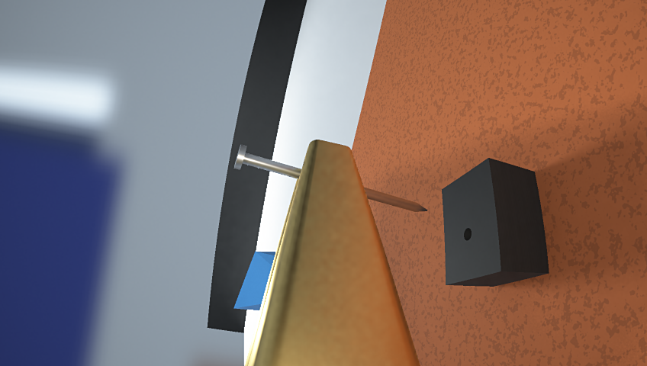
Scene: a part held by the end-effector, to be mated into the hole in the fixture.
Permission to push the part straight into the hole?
Not yet. Tilt the part's tail end 5 deg toward the bottom of the picture and 5 deg away from the viewer, pivoting on its tip. Shift the part 3.5 mm toward the bottom of the picture and 1.2 mm away from the viewer. Then slide it straight in.
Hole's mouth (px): [467, 234]
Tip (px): [427, 210]
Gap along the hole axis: 11.9 mm
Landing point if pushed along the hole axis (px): [473, 218]
